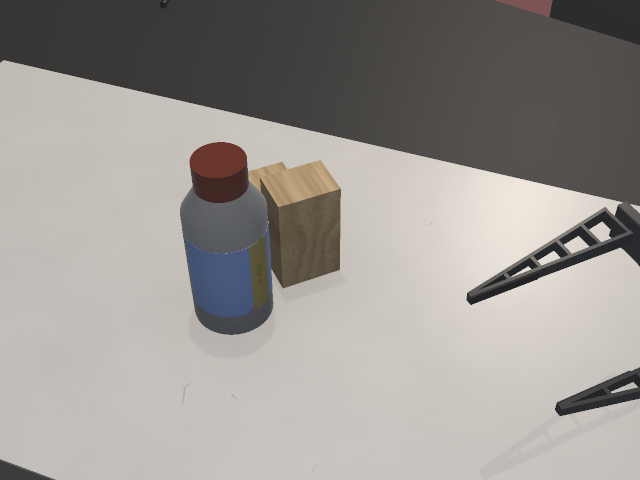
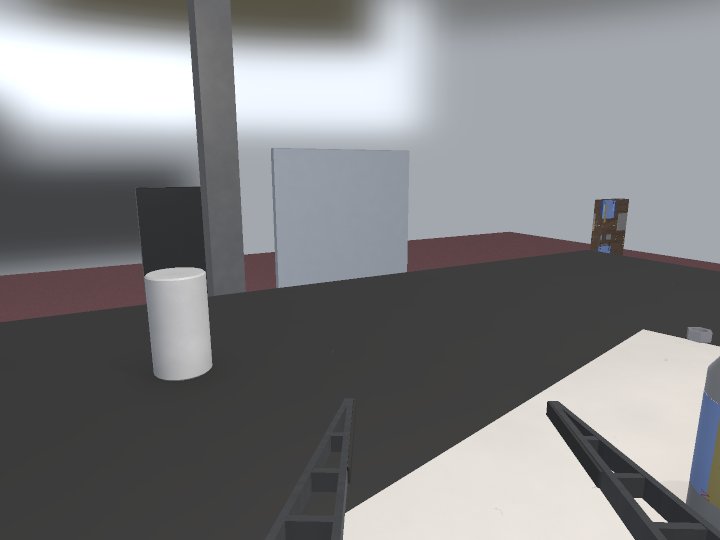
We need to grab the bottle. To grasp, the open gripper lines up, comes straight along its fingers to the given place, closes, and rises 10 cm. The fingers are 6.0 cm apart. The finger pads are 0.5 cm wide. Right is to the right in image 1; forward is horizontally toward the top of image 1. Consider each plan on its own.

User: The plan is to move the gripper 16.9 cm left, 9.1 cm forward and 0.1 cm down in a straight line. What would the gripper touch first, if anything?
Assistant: The bottle

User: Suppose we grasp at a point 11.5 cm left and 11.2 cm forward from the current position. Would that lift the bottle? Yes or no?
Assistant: No

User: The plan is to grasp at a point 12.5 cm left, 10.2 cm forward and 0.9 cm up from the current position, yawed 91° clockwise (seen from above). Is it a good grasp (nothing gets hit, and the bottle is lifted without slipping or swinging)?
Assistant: No.

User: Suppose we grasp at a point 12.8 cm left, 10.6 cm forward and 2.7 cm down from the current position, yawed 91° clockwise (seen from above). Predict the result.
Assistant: It's held firmly, and lifts cleanly.

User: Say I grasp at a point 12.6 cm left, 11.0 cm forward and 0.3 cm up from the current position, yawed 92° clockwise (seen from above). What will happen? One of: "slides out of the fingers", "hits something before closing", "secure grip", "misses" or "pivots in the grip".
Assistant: secure grip
